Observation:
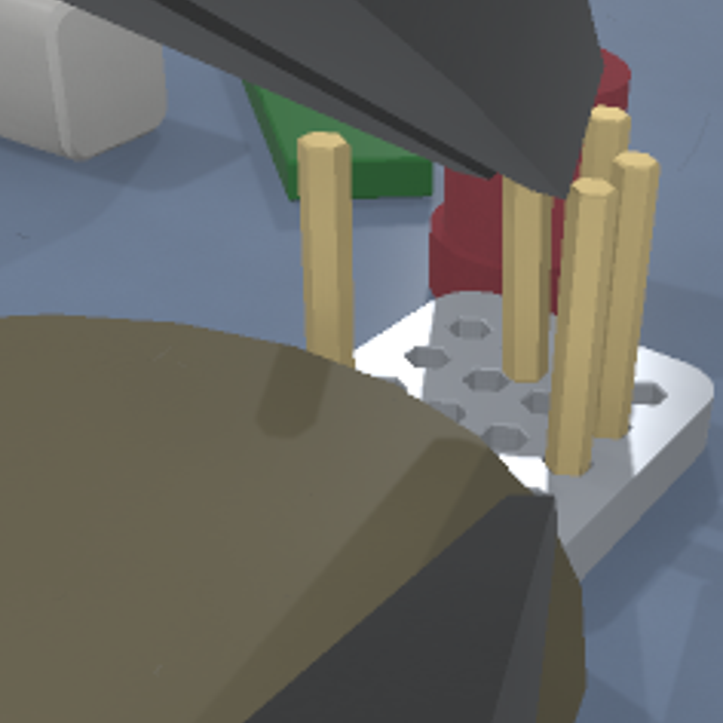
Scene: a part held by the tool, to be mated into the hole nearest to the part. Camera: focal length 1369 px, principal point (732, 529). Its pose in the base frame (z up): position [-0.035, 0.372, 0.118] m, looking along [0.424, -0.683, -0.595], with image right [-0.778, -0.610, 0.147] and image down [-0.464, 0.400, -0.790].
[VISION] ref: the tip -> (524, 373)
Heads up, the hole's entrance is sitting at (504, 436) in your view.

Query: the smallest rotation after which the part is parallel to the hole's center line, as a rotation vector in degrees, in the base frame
[2, -1, 0]
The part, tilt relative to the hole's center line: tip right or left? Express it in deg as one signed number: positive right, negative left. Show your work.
Tip at (524, 373)
20 mm back along its center line: (526, 238)
If it were straight, that would be at (534, 237)
The difference has a component of 7.3 px left
At about 8.03 px/mm, that's 7.3 / 8.03 = 0.9 mm
Its tail end leans asin(0.9 / 20) = 3° that way, so its tip points right
So: 3
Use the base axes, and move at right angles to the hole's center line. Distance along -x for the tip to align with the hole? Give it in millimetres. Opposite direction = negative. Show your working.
Move right ≈ -2.3 mm, along [-0.73, -0.69, 0.00]
Move to the far side ≈ 0.6 mm, along [0.69, -0.73, 0.00]
x: -2.3 × -0.73 + 0.6 × 0.69 = 2.1 mm
So: -2.1
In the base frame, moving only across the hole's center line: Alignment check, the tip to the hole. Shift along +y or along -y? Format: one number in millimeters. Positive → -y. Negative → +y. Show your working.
Move right ≈ -2.3 mm, along [-0.73, -0.69, 0.00]
Move to the far side ≈ 0.6 mm, along [0.69, -0.73, 0.00]
y: -2.3 × -0.69 + 0.6 × -0.73 = 1.1 mm
So: -1.1
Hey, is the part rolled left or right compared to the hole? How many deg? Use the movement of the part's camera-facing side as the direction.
Unclear from this view: probably between 1 degree right and 30 degrees right. A closer look or another angle would help.
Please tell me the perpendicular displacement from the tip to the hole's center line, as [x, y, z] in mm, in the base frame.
[2.1, 1.1, 0.0]
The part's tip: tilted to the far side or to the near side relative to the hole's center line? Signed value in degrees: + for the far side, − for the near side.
1
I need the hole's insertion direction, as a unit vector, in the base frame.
[0.00, 0.00, -1.00]
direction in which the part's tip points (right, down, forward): [-0.10, 0.78, 0.61]
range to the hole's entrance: 19.4 cm
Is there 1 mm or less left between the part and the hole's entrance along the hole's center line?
no
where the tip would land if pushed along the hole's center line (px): (520, 439)
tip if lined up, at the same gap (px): (508, 370)
